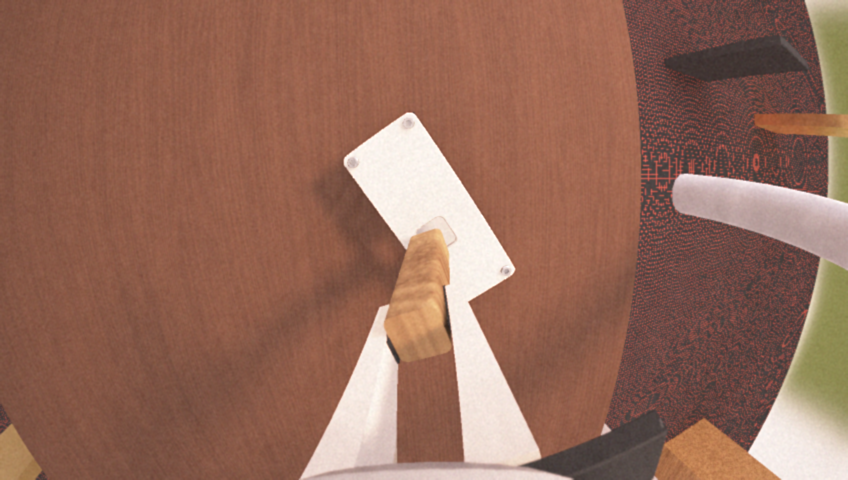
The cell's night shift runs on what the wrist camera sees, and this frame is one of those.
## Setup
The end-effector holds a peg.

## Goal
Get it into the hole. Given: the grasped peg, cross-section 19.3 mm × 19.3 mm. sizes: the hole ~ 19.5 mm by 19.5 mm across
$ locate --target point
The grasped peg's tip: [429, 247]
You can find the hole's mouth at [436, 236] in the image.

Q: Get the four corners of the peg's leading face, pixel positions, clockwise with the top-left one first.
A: [408, 237], [439, 226], [450, 256], [419, 266]

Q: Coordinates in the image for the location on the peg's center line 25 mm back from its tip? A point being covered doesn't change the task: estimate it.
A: [427, 263]

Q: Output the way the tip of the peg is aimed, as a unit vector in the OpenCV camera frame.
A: [0.06, -0.31, 0.95]

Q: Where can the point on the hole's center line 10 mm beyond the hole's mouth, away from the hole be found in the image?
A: [436, 242]

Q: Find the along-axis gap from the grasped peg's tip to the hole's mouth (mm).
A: 10.0

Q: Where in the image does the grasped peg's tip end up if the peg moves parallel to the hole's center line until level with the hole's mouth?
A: [429, 241]

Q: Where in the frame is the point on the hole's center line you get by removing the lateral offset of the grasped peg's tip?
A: [436, 242]

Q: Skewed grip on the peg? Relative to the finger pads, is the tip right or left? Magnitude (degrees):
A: 4° right

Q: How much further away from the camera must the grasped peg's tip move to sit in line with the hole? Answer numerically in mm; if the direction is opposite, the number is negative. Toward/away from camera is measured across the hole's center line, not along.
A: -2.6

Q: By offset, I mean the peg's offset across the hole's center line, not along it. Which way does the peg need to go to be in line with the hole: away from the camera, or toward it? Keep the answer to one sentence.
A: It needs to go toward the camera.

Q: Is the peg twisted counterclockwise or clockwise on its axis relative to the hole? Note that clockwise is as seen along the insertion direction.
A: clockwise

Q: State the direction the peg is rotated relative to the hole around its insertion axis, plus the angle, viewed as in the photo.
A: clockwise, 14°

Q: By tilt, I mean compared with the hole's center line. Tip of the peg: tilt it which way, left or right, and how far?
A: 4° to the left

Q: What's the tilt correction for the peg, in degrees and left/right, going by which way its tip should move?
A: 4° left

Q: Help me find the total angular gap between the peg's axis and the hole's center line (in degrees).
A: 4
